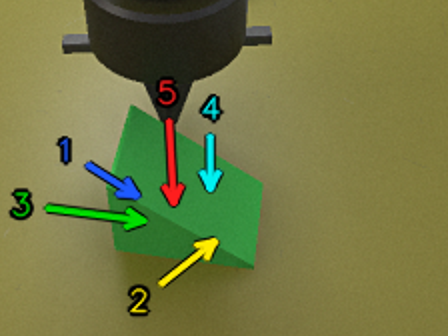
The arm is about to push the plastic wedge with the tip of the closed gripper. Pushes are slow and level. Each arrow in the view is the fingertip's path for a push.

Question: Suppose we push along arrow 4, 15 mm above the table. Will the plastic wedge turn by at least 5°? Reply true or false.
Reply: true
